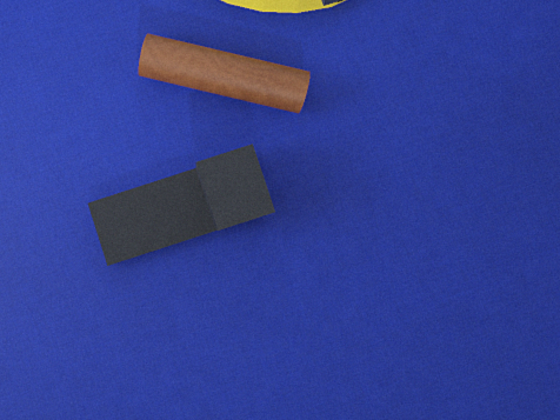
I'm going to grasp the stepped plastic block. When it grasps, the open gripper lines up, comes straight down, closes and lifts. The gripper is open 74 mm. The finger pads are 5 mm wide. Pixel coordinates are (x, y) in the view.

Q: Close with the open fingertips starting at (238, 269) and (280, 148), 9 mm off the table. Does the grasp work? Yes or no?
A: No
